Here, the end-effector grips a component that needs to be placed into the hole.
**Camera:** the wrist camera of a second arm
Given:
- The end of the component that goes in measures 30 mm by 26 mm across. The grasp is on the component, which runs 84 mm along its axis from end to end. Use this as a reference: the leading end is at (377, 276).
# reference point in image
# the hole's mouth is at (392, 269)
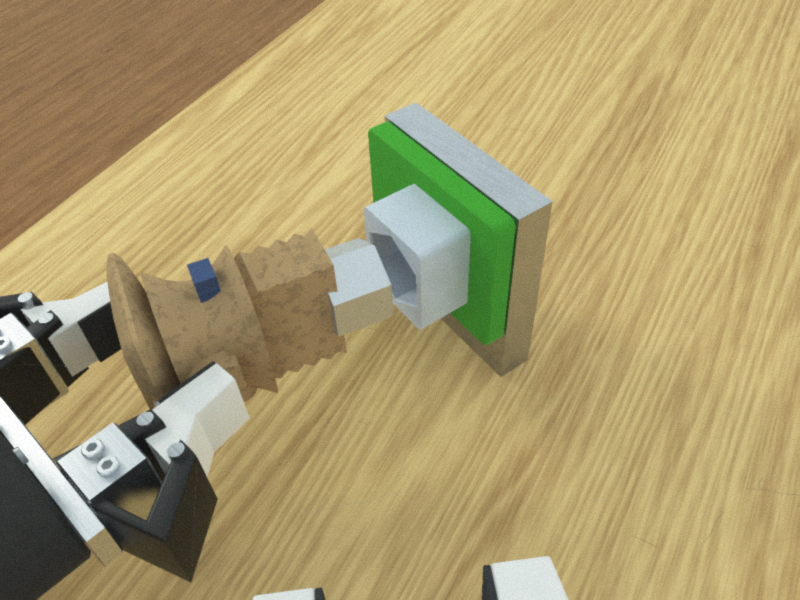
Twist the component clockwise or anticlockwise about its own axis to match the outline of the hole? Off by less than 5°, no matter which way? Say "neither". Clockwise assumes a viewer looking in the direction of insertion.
neither
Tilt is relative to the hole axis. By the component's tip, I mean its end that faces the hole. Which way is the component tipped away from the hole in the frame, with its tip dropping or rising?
dropping
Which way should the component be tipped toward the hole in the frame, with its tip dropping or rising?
rising
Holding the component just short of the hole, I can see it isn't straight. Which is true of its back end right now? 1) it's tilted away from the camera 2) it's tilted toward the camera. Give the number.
1
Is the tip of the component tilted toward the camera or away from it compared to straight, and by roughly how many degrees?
Toward the camera, 7°
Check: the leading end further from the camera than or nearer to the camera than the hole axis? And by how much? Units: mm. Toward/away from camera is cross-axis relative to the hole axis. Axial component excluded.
Nearer, 9.0 mm
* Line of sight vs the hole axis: 67°
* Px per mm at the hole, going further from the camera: 1.1
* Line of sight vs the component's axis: 76°
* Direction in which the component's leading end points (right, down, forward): [0.90, -0.34, 0.26]
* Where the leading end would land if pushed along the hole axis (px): (400, 263)
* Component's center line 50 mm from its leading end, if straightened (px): (247, 344)
